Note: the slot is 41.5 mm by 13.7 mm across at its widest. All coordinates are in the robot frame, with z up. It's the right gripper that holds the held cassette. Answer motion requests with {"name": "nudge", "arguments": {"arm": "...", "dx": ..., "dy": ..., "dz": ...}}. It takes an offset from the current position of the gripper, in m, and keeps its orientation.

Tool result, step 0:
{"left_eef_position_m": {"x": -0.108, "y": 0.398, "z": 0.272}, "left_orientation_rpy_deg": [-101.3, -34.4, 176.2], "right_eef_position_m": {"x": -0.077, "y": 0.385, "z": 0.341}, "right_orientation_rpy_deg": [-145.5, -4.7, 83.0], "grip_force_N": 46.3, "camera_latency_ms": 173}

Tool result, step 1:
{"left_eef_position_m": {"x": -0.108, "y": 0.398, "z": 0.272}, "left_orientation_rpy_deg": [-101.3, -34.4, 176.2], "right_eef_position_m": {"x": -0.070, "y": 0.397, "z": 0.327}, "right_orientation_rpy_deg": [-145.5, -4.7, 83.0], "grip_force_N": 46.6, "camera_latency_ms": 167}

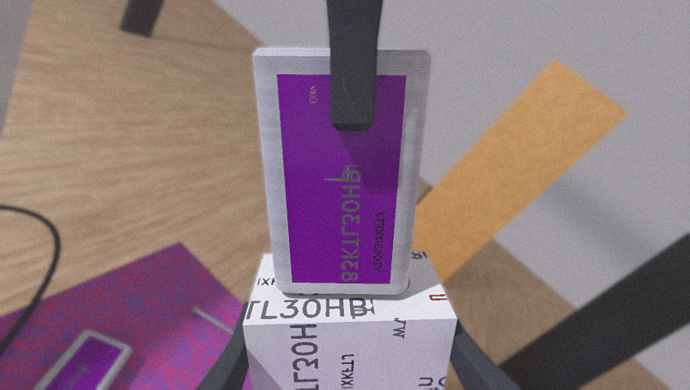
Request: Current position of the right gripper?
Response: {"x": -0.070, "y": 0.397, "z": 0.327}
